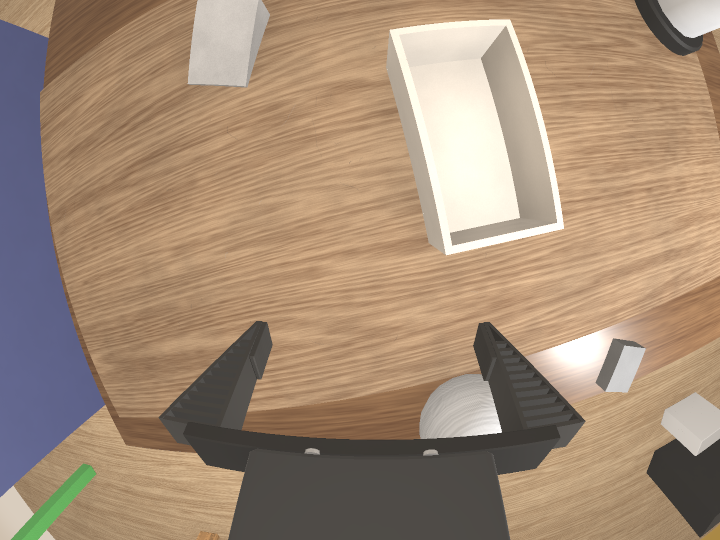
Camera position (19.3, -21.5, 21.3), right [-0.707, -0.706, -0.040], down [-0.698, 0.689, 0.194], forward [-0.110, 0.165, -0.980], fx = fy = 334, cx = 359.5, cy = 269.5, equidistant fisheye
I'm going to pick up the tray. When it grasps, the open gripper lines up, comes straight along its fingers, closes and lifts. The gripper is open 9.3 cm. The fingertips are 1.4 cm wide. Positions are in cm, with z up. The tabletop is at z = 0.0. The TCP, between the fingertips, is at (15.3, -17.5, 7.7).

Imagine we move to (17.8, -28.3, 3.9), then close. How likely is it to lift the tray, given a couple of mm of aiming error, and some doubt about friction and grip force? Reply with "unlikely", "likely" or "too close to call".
likely

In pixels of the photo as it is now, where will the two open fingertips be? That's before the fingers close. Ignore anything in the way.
(396, 135) and (556, 147)

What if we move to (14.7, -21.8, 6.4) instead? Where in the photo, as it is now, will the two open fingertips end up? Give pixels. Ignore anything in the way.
(348, 272) and (537, 272)

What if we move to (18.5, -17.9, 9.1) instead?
(212, 286) and (443, 288)

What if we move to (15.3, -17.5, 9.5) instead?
(257, 349) and (487, 350)

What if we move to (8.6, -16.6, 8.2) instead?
(361, 438) and (535, 427)
